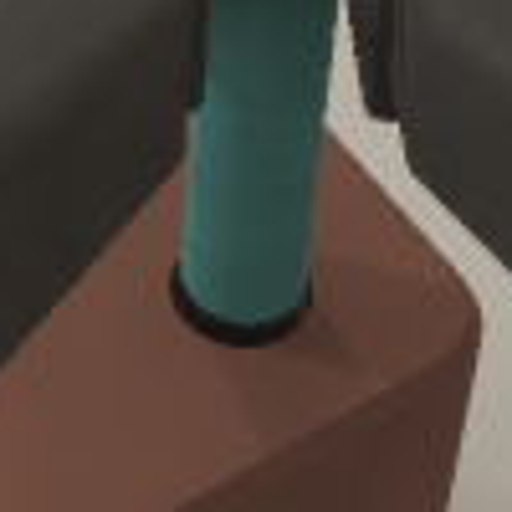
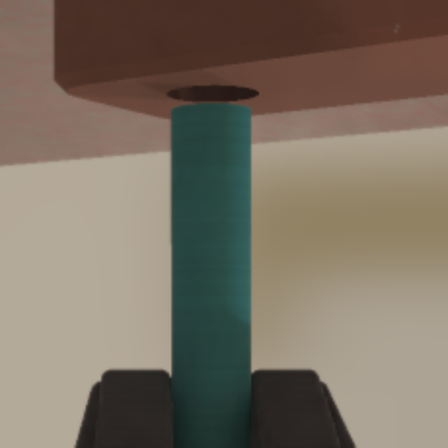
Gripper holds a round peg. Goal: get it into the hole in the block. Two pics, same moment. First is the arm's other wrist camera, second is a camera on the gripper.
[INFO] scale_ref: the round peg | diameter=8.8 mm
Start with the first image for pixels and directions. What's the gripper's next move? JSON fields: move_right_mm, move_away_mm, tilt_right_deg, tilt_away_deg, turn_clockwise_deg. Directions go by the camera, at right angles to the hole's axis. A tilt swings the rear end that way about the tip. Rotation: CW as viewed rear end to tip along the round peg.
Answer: {"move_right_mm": -0.2, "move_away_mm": -0.1, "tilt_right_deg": 0, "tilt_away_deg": 0, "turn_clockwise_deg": 0}
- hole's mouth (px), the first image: (241, 287)
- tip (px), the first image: (244, 271)
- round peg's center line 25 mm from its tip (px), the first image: (265, 30)
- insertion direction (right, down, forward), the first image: [-0.01, 0.77, 0.64]
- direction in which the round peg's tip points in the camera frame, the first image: [-0.01, 0.77, 0.64]
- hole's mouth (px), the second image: (212, 94)
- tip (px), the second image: (211, 110)
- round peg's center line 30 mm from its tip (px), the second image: (210, 384)
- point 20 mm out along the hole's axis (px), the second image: (212, 278)
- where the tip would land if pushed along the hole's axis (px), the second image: (211, 94)
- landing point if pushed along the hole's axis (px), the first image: (243, 286)
